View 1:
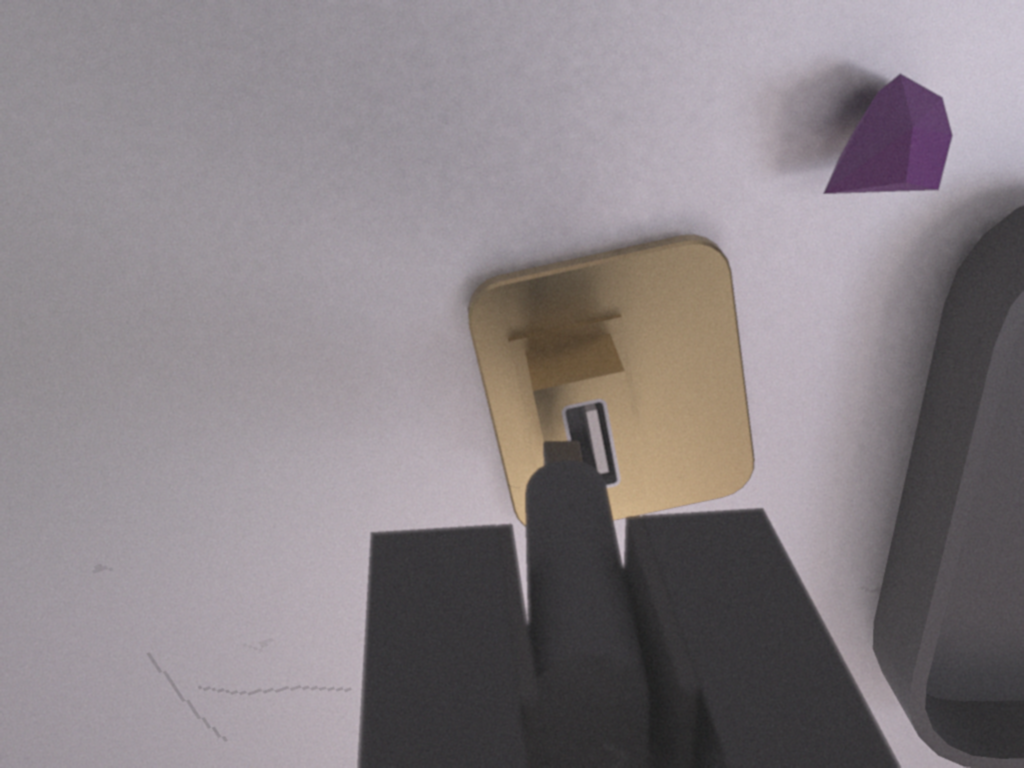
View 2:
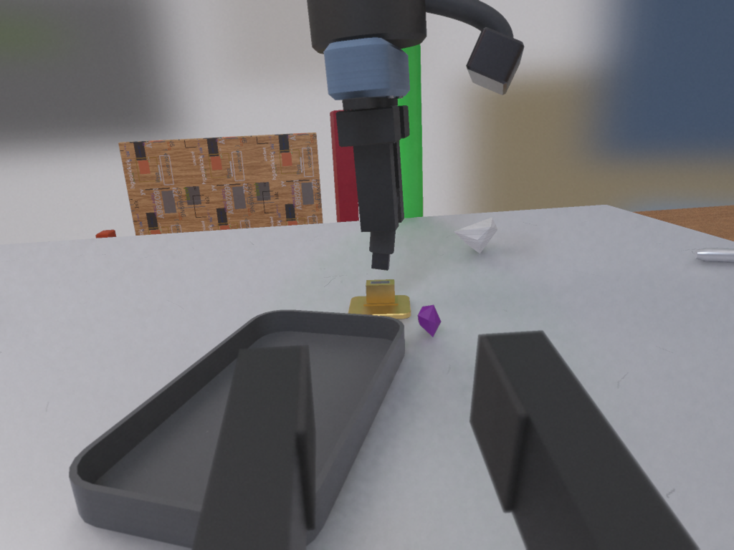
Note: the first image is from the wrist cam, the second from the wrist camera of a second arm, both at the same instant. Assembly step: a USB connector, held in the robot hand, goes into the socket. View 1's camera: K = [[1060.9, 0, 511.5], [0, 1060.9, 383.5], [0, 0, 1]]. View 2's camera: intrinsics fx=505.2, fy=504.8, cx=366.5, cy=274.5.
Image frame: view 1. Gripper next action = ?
Swing the USB connector's rear end 2.1° right and 6.4° farther from the camera, pivoting on its leading end. Roll it 10.6° counterclockwise, as seen from its rear end. Shift the USB connector 5 mm right. Then slide it straight in.
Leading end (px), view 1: [561, 484]
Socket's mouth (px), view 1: [591, 446]
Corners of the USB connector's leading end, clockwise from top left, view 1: [542, 440], [579, 439], [579, 526], [544, 527]
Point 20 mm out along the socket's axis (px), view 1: [614, 528]
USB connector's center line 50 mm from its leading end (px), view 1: [589, 740]
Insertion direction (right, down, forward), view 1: [-0.06, -0.42, 0.91]
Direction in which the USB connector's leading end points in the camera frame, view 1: [0.00, -0.33, 0.94]
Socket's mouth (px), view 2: [380, 282]
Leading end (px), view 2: [380, 268]
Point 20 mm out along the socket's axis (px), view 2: [379, 254]
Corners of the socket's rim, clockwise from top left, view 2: [371, 281], [389, 280], [389, 283], [371, 283]
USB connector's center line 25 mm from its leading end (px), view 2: [382, 233]
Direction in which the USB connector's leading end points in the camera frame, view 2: [-0.07, 0.96, 0.26]
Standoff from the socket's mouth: 8 mm
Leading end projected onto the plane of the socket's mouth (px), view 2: [380, 280]
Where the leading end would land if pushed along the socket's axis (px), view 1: [554, 453]
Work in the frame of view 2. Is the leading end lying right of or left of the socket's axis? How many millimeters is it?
0 mm
